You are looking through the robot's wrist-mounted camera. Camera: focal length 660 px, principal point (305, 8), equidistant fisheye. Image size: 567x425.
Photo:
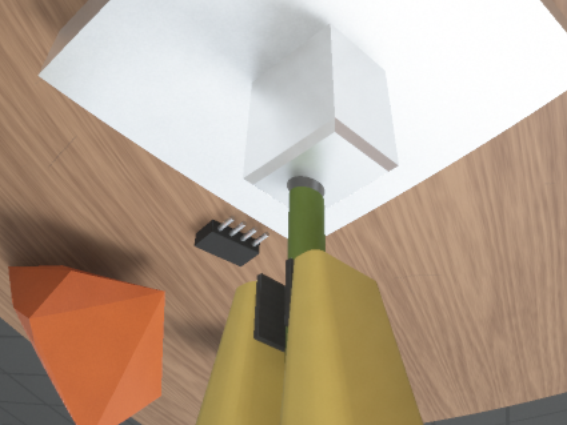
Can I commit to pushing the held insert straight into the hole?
Yes. It's lined up and straight, so guide it straight in.
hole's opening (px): (305, 188)
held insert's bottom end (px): (306, 197)
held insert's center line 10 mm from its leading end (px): (306, 234)
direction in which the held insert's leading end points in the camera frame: [0.00, -0.56, 0.83]
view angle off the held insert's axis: 51 degrees
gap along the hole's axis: 3 mm
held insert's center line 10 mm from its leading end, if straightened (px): (306, 234)
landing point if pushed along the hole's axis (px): (306, 188)
